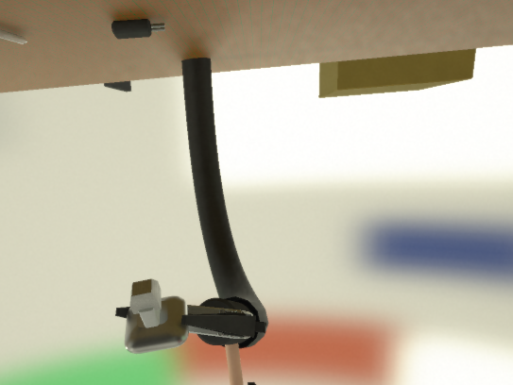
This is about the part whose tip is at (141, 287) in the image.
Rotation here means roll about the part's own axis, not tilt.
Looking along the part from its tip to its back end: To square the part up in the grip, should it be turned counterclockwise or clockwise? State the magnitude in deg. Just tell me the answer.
Clockwise, 22°
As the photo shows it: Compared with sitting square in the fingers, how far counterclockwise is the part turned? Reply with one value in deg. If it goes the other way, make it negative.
22
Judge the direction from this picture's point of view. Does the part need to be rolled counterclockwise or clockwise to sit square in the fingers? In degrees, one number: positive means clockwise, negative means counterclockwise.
22
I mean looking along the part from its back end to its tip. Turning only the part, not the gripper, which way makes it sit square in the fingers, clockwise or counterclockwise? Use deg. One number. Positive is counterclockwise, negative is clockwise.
22
